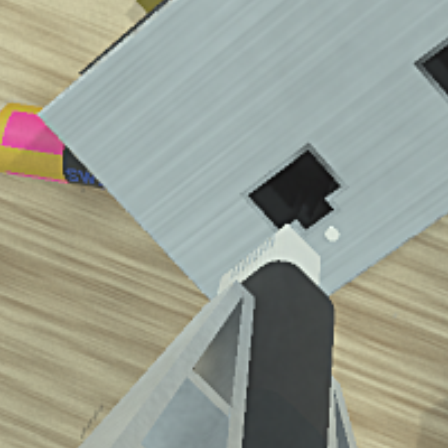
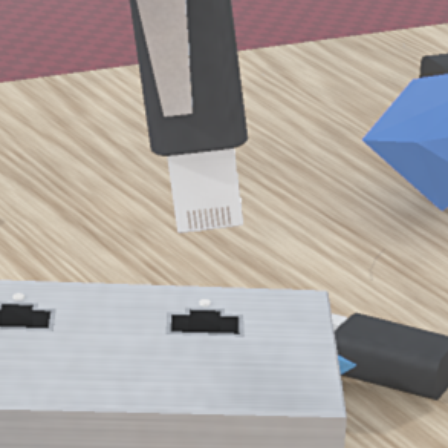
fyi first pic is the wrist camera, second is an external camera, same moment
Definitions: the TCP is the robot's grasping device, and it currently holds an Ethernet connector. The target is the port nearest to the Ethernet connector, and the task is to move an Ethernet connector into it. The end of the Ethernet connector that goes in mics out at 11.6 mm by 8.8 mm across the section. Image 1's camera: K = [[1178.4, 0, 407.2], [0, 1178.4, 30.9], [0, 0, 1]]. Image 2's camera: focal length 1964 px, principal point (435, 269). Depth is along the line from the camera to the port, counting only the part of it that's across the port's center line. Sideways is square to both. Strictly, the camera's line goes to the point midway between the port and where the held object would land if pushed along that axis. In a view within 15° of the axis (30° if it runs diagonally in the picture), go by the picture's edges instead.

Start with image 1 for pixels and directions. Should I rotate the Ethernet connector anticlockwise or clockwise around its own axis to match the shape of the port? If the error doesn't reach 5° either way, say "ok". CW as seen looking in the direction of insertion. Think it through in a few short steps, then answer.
Across its tip, its midline runs from (248, 243) to (293, 289)
Matched to the port, that would run from (249, 243) to (293, 289)
So it's rolled about 0°
Answer: ok
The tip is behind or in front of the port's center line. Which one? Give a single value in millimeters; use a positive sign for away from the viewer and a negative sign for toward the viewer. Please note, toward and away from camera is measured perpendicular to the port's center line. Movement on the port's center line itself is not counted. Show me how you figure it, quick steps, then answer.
Image 1: tip at (271, 266), port at (294, 190)
Image 2: tip at (210, 223), port at (205, 324)
Let g be the gap along the axis, d the offset away from image 1's camera, and s the offset to the right in image 1
s ≈ 1.9 mm
In image 1 it looks 10.2 mm out along the axis: 0.49 g + 0.87 d - 0.01 s = 10.2
In image 2 it looks 18.0 mm out along the axis: 0.9 g + 0.19 d + 0.4 s = 18.0
Solving: g = 18.9 mm, d = 1.1 mm
Answer: 1.1
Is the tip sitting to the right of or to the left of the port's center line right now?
right
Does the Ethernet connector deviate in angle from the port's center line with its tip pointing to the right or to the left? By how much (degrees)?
left, 7°
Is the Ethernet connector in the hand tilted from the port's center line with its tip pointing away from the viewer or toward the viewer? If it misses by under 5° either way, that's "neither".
away
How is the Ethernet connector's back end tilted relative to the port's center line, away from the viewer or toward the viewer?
toward
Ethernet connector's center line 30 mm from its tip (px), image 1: (249, 392)
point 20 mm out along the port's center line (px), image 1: (259, 257)
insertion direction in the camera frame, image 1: [0.14, -0.31, 0.94]
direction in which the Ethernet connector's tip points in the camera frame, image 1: [-0.03, -0.26, 0.97]
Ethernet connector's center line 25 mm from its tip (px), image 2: (192, 88)
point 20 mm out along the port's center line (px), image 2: (209, 222)
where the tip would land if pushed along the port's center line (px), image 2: (206, 319)
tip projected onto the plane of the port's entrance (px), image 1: (302, 202)
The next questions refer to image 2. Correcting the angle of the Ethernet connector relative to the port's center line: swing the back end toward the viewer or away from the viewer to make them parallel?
toward
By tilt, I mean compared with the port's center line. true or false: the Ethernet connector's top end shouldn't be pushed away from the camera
true
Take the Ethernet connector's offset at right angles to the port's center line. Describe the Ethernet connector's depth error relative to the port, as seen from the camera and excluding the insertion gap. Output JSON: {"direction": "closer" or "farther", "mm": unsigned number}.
{"direction": "farther", "mm": 2.2}
